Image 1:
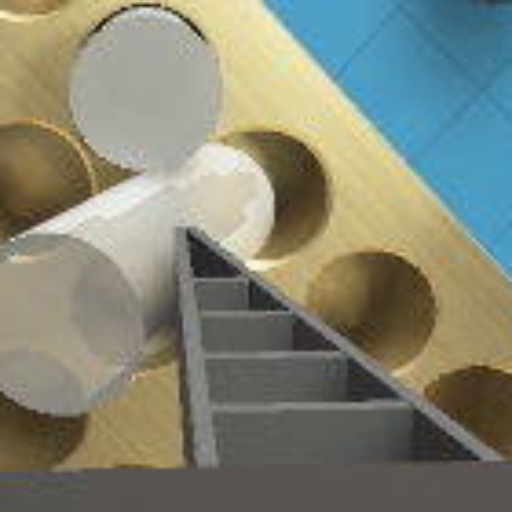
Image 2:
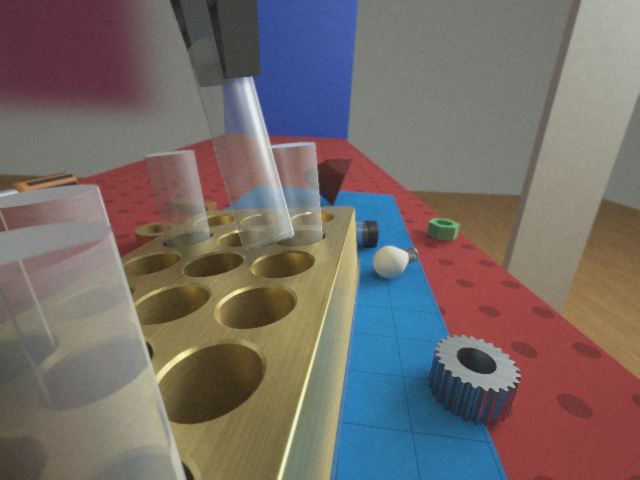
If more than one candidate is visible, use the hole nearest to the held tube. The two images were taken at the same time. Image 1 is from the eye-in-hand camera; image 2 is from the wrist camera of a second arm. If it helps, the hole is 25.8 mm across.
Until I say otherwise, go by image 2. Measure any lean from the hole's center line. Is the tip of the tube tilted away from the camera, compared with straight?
No

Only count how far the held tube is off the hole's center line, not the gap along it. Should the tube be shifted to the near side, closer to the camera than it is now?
Yes

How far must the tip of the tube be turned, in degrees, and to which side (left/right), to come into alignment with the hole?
7.8 degrees, left

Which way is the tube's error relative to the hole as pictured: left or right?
Left
